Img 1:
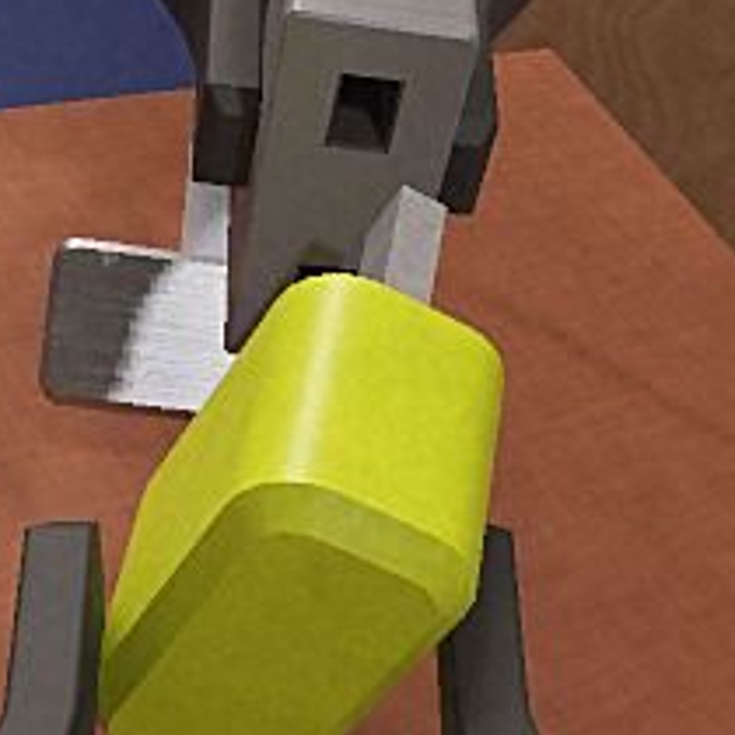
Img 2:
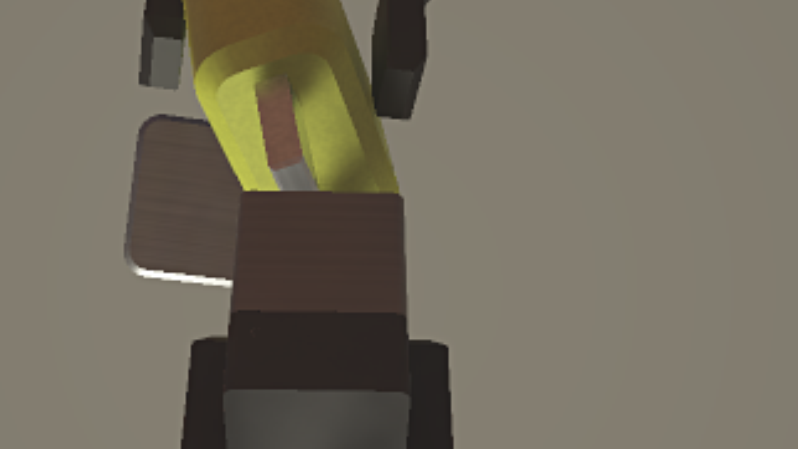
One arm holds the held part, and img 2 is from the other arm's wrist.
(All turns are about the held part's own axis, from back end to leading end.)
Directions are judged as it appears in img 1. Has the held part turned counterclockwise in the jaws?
no
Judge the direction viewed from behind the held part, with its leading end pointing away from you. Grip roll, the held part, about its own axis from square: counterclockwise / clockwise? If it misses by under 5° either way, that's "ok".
clockwise
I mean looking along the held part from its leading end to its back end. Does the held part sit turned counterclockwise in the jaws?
yes
